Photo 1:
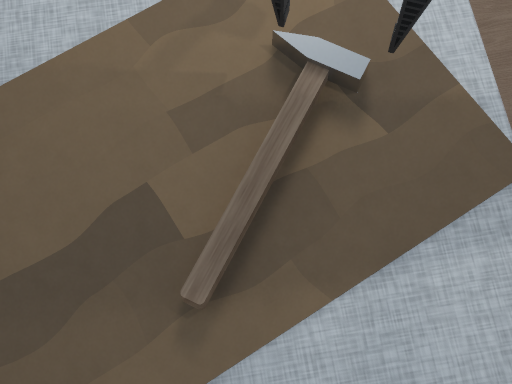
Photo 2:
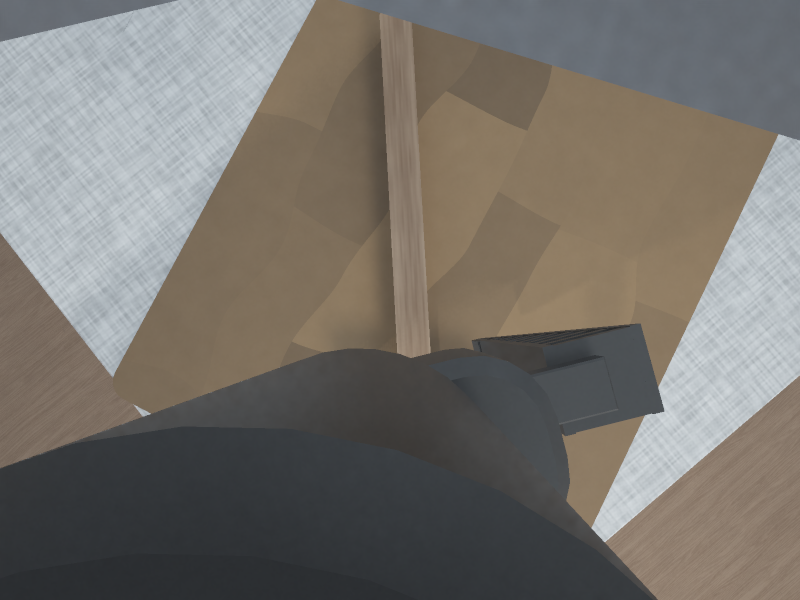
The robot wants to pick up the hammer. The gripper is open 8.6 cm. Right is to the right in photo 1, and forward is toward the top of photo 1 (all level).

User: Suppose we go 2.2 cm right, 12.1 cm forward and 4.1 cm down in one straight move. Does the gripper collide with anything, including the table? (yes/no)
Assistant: no
